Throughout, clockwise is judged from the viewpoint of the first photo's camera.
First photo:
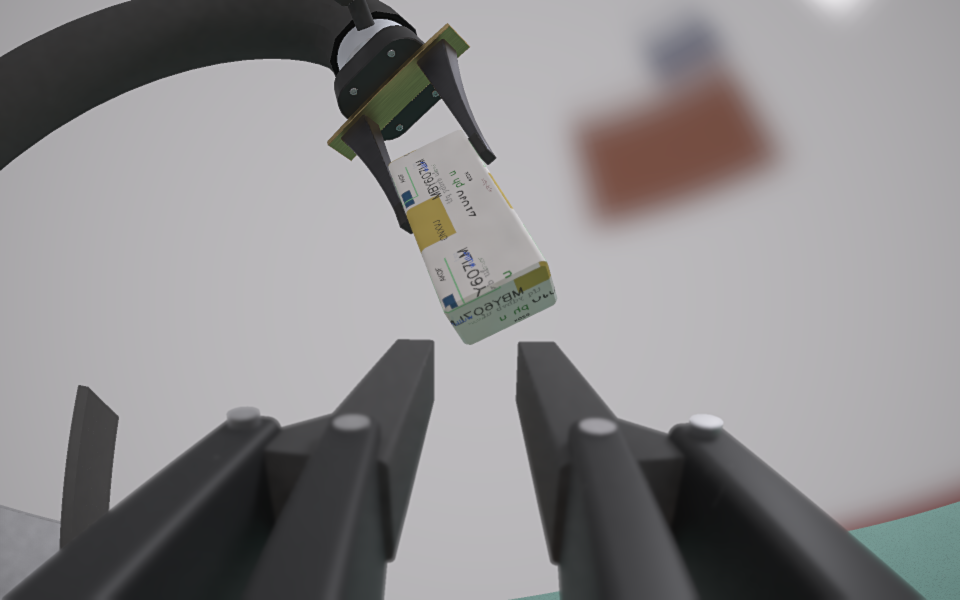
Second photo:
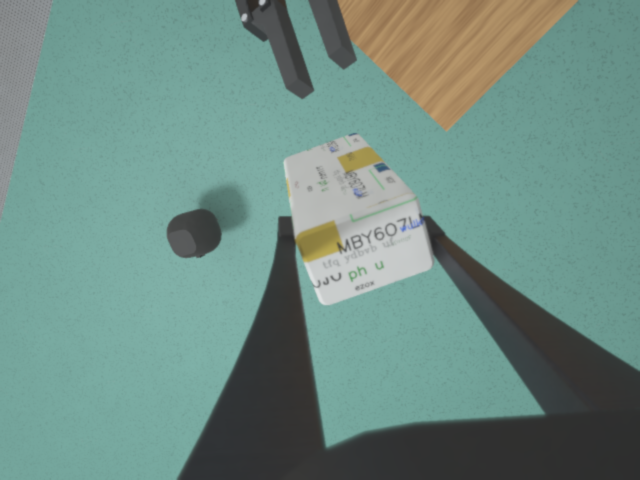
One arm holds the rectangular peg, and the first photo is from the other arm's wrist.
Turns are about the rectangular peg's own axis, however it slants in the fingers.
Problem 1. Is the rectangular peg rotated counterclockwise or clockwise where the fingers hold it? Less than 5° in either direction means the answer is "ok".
clockwise
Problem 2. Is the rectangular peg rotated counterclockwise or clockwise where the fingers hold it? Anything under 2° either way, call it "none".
clockwise
